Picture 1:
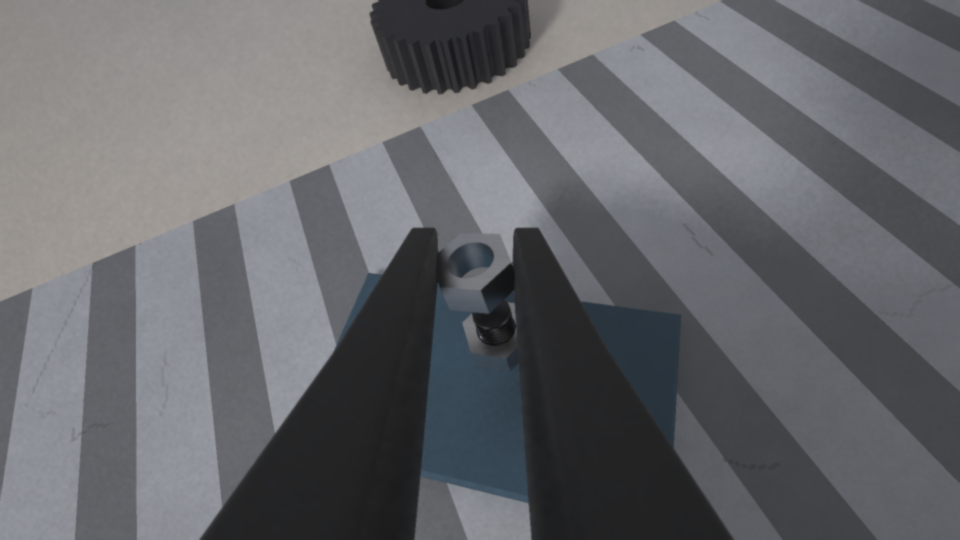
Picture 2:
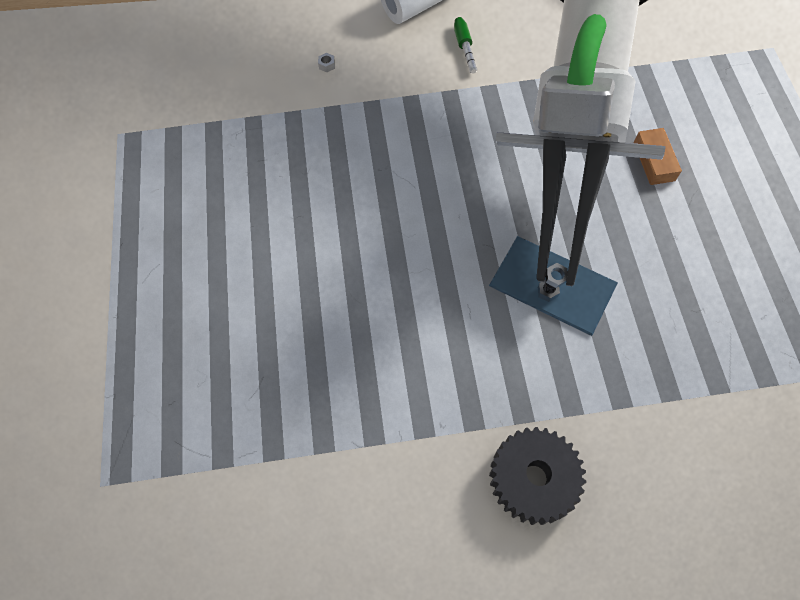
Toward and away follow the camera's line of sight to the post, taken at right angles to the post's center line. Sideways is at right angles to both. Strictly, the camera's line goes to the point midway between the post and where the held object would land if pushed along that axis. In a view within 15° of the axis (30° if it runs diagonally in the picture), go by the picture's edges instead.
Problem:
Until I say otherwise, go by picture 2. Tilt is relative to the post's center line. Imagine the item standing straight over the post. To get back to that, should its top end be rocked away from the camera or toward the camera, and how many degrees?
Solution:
Away from the camera, 6 degrees.
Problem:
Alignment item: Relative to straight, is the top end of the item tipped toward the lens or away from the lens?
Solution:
The top end is tipped 6° toward the lens.
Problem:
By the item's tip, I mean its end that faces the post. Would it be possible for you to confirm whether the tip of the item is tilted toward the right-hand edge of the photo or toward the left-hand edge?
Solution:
It is tilted toward the left-hand edge.
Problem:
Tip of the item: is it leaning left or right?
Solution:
Left.
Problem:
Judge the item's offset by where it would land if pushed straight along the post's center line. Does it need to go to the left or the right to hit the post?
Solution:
left
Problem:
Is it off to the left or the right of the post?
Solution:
right
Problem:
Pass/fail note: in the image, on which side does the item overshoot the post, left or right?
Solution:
Right
